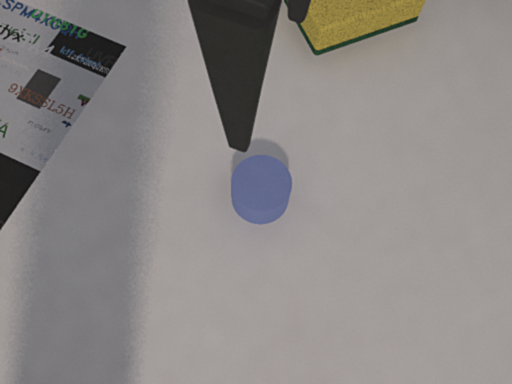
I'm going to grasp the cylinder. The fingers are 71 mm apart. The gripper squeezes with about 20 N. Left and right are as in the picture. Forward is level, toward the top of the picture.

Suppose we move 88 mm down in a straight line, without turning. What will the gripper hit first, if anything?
Nothing
